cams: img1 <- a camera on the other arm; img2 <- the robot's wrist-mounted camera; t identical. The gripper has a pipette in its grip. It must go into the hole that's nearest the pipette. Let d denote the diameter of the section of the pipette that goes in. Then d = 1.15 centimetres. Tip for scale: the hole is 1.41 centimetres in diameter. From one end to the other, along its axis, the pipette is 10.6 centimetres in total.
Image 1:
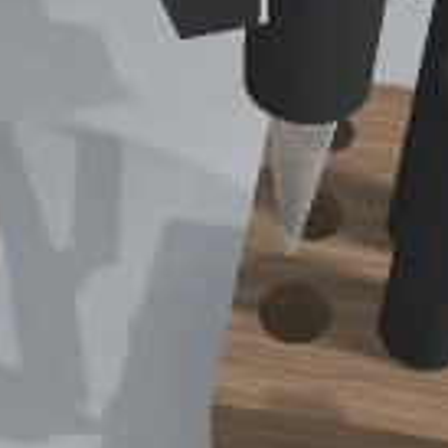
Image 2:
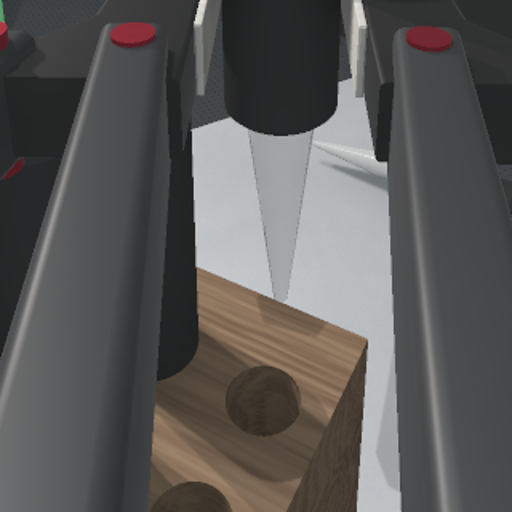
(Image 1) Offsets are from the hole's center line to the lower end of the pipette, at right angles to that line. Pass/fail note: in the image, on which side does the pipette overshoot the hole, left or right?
Left
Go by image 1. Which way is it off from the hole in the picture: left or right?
Left
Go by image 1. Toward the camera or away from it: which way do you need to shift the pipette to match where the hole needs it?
Away
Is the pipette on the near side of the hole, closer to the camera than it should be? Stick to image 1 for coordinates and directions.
Yes
